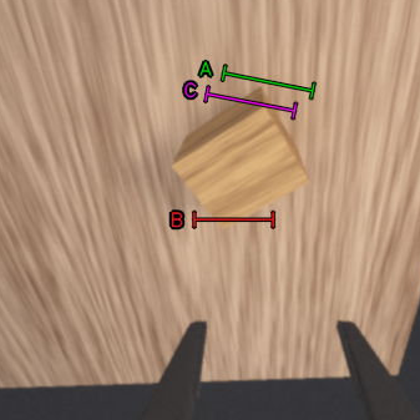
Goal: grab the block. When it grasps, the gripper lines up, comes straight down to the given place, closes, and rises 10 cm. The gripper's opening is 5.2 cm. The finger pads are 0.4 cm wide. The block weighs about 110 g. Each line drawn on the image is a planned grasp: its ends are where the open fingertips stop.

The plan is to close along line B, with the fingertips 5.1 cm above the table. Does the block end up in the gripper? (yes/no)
no
